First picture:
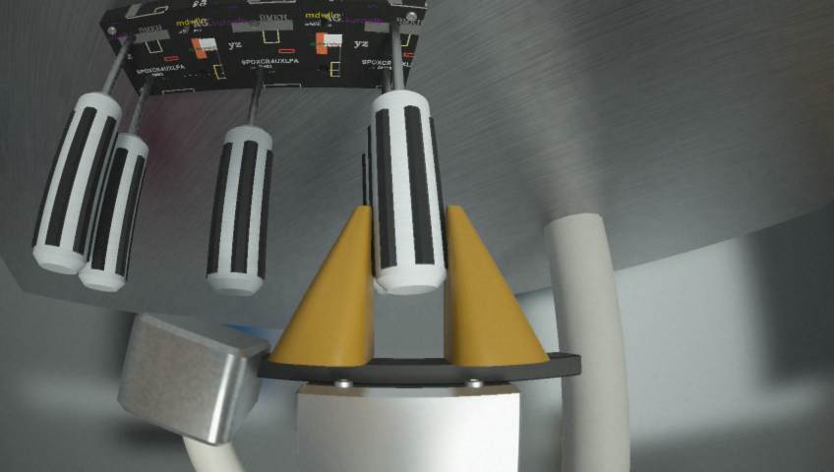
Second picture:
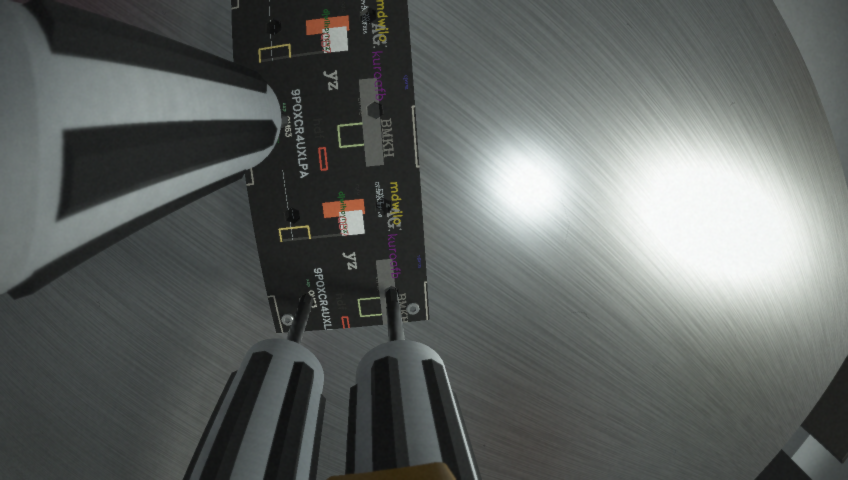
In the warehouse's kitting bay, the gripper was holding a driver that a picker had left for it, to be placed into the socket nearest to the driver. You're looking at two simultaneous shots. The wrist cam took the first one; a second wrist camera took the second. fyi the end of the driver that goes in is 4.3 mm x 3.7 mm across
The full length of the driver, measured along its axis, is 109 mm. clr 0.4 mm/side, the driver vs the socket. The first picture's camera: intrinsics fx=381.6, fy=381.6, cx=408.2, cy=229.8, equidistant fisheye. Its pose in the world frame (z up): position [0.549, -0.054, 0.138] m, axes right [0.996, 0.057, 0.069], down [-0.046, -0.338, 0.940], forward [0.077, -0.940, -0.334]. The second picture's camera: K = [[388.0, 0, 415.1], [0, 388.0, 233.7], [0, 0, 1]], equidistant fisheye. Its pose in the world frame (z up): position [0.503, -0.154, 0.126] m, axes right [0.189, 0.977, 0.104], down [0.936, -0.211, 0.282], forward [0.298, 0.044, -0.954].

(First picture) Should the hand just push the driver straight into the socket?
Not yet. Twist the driver 10.1° clockwise, as seen from its back end. Then guide it straight in.

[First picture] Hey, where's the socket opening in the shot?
x=394, y=25

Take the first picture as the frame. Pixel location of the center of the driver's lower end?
x=394, y=26

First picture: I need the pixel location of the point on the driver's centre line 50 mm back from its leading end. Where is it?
x=400, y=118

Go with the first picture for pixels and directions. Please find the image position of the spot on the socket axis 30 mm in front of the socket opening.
x=397, y=76

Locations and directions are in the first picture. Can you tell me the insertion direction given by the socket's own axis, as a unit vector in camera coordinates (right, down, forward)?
[-0.07, -0.94, 0.33]

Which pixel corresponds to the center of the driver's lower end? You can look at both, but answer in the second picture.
x=391, y=293

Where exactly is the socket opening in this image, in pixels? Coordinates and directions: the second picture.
x=391, y=293

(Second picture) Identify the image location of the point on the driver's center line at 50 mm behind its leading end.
x=402, y=389

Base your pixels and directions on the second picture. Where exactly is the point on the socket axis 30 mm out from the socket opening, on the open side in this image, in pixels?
x=397, y=341

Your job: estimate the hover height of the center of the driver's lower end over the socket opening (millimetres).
0 mm

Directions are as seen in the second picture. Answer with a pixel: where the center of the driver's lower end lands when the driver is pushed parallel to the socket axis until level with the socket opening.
x=391, y=293

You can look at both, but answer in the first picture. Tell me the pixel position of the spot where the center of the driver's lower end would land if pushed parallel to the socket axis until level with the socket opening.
x=394, y=25
